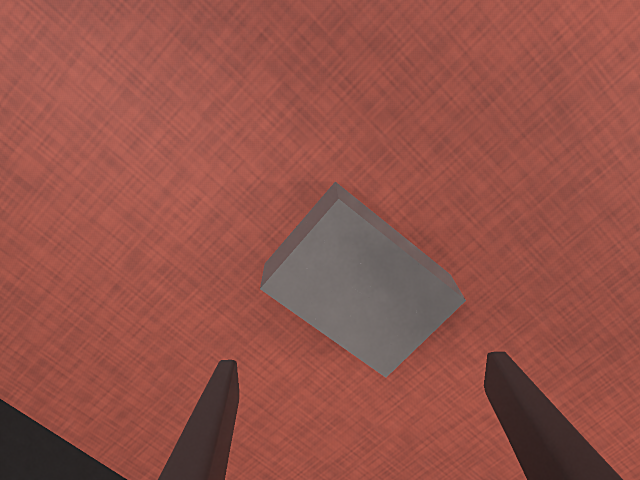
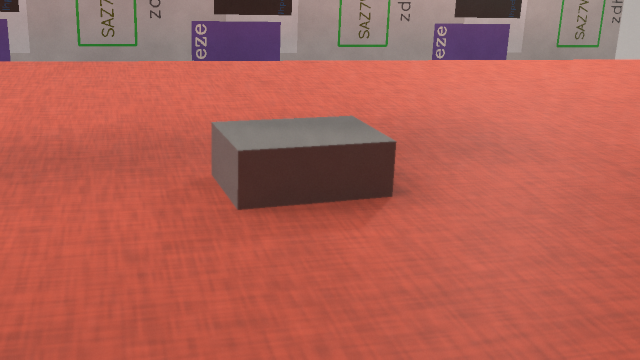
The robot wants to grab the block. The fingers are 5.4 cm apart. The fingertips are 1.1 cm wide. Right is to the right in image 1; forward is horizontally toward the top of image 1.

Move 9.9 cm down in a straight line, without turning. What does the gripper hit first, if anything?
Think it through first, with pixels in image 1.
Path of the gripper's tip: (362, 373) to (337, 221)
Height above the table: 14.3 cm to 4.4 cm
Nothing is in the way.
Answer: Nothing
